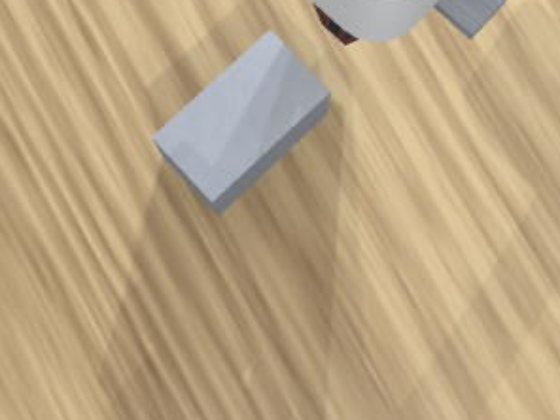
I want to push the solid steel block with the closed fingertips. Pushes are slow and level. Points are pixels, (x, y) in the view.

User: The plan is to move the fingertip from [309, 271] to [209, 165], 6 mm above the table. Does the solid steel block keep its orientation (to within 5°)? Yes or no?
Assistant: No
